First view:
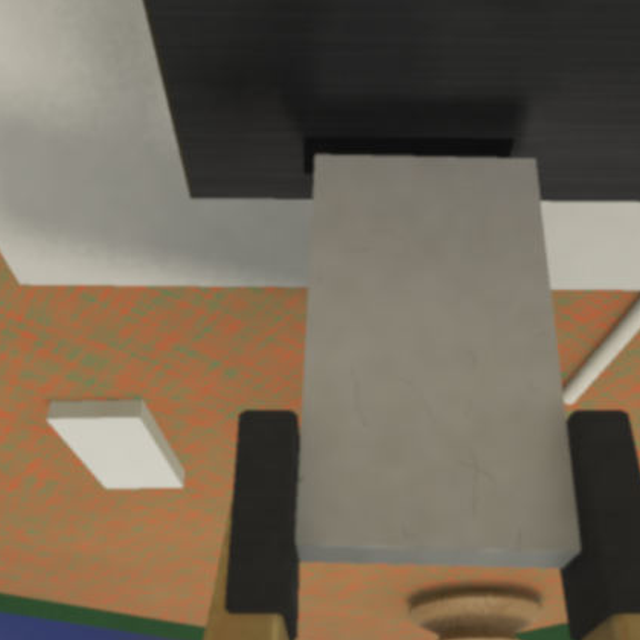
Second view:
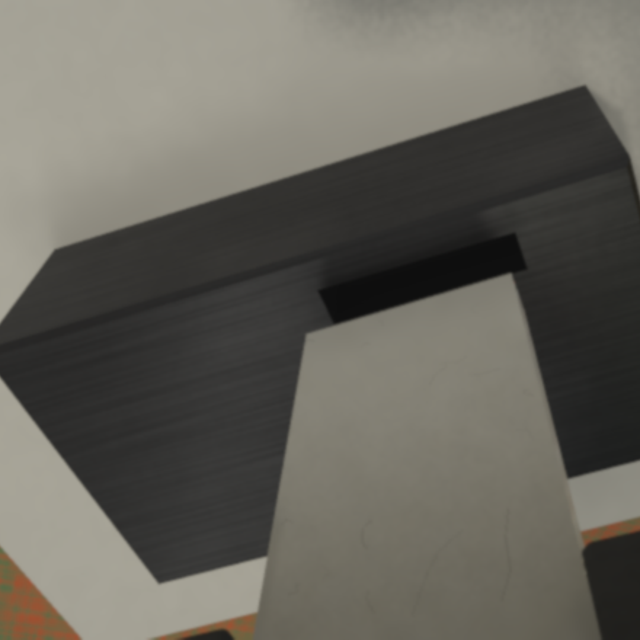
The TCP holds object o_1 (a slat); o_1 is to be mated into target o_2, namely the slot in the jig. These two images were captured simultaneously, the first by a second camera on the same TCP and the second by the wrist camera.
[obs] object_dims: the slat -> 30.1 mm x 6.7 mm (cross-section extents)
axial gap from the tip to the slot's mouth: 6 mm
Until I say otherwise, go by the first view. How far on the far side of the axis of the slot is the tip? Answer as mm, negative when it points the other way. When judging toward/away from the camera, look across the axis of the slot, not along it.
-2
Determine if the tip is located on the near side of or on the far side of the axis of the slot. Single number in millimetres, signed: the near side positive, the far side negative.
2
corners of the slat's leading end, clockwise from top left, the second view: [306, 333], [511, 272], [523, 309], [323, 368]
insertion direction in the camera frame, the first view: [0.01, -0.89, 0.45]
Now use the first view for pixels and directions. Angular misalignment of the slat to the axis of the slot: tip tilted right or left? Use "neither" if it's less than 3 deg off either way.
neither
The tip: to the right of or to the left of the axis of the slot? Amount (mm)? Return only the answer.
2 mm right
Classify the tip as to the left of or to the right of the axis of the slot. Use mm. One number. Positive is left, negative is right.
-2
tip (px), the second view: [415, 321]
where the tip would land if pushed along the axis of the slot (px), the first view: [421, 145]
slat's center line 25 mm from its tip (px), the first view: [427, 322]
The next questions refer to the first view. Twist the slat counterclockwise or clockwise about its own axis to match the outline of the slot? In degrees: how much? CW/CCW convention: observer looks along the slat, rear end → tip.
0.0 deg
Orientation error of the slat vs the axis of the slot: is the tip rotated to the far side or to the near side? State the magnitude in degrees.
1.9 deg to the near side
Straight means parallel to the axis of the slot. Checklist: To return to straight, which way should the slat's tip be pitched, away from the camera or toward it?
The tip should be pitched 1.9° away from the camera.
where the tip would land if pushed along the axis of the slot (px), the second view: [414, 294]
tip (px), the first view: [422, 174]
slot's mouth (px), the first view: [406, 156]
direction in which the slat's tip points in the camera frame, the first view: [0.03, -0.91, 0.41]
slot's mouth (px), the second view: [422, 279]
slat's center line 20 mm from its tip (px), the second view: [419, 439]
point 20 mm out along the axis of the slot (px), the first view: [410, 263]
